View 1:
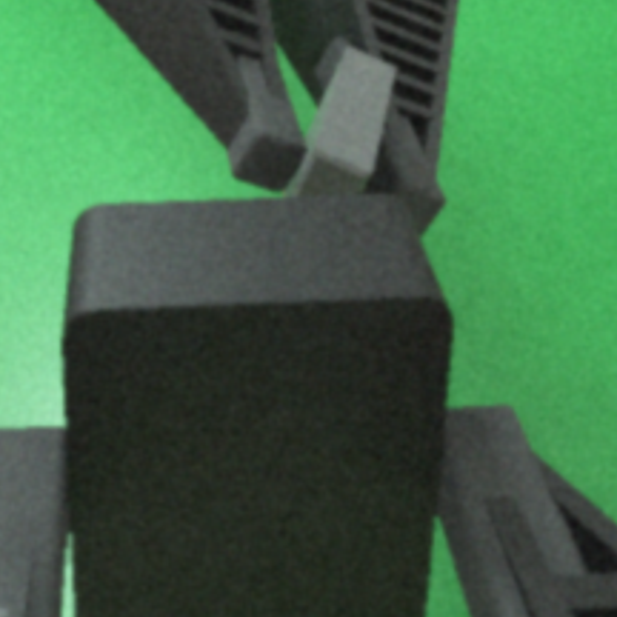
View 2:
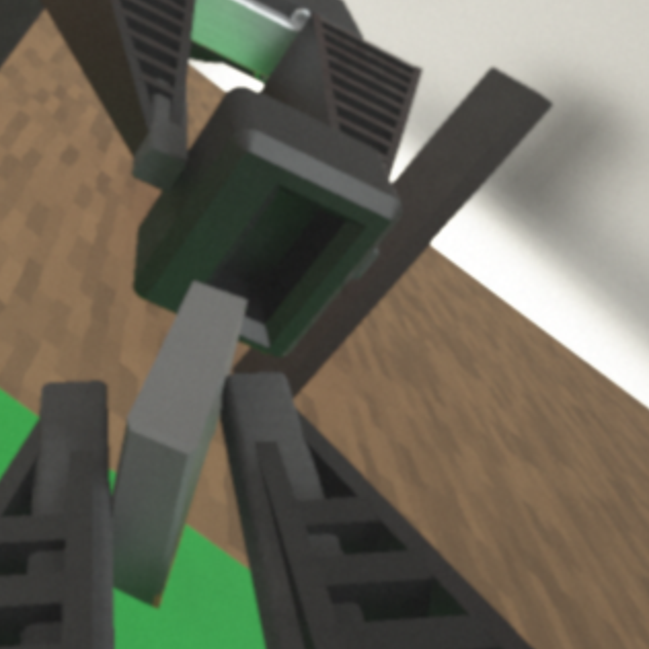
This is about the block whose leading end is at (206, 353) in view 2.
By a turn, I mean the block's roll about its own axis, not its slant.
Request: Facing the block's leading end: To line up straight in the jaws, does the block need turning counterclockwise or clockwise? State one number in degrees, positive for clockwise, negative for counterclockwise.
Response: 10.3

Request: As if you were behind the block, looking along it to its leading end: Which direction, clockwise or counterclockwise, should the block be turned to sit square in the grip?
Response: counterclockwise
